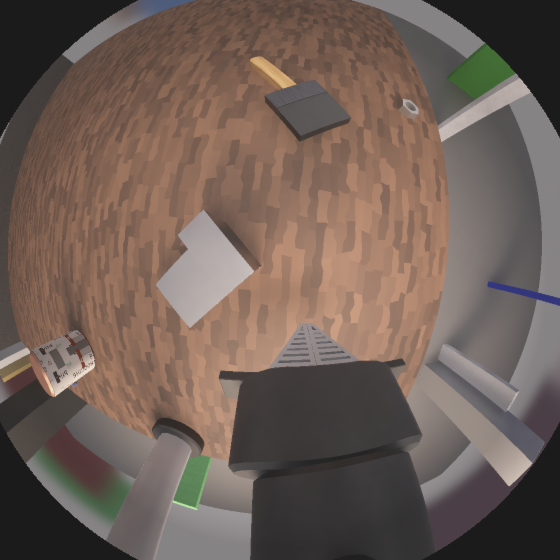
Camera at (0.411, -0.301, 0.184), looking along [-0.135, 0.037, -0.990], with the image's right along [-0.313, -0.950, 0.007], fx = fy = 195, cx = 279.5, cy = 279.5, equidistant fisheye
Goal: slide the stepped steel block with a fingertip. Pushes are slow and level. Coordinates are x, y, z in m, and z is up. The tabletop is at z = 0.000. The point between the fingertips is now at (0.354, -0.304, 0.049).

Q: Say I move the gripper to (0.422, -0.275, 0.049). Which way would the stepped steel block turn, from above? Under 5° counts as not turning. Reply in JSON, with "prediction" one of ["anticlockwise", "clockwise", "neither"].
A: {"prediction": "anticlockwise"}
